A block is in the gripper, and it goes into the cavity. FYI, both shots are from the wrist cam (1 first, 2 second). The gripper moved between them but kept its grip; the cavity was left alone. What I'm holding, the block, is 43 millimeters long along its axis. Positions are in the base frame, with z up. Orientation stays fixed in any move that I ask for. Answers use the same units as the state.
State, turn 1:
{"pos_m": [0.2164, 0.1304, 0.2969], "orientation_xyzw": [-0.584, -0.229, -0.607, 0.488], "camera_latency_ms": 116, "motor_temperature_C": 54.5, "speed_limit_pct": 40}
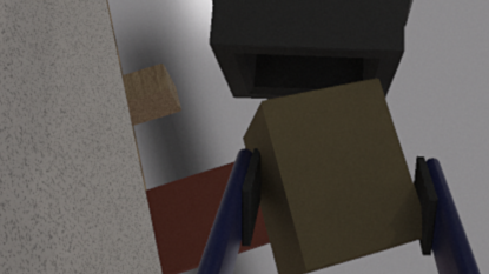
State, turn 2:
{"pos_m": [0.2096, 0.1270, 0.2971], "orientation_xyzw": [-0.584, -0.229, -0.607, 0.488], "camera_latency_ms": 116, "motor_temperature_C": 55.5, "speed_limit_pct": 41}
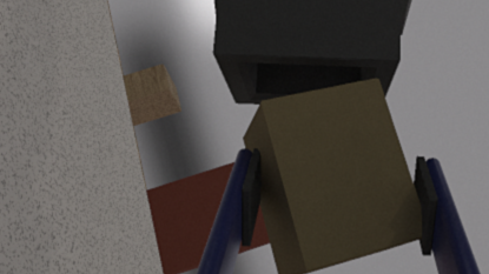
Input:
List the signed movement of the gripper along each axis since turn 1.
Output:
[-0.0068, -0.0034, 0.0002]
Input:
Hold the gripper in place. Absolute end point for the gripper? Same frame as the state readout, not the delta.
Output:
[0.2096, 0.1270, 0.2971]
